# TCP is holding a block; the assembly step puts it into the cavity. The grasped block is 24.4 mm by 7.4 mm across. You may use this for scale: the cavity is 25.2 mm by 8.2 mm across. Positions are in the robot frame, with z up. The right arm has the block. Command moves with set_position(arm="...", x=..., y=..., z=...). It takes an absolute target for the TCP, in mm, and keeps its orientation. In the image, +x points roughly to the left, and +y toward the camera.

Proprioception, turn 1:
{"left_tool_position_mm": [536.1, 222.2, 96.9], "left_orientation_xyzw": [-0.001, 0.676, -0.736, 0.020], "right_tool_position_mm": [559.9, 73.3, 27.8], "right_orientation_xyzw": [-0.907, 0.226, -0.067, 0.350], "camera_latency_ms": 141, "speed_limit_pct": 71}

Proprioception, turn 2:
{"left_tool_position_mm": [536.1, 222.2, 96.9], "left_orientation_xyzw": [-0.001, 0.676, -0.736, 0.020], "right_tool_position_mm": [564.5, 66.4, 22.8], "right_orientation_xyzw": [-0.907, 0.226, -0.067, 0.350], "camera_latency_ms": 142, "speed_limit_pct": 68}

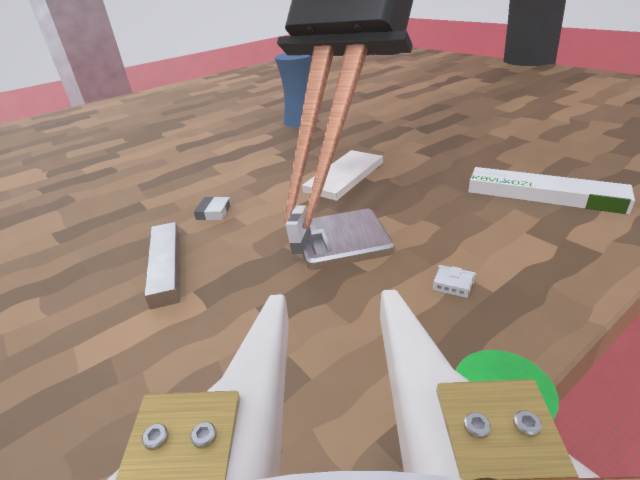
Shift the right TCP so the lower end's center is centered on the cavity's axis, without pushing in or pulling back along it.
set_position(arm="right", x=553.3, y=62.7, z=22.8)
